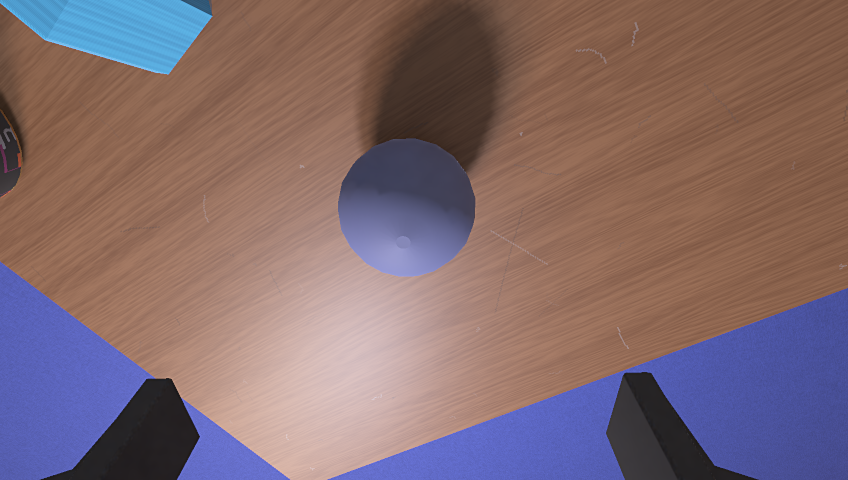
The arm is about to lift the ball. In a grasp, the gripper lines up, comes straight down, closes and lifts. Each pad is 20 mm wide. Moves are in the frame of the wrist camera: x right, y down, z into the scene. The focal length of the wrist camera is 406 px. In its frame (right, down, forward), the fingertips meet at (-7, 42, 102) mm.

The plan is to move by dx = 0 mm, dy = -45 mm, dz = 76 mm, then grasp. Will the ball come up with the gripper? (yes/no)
yes

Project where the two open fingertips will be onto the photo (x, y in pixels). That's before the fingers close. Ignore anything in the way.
(287, 235) and (530, 229)
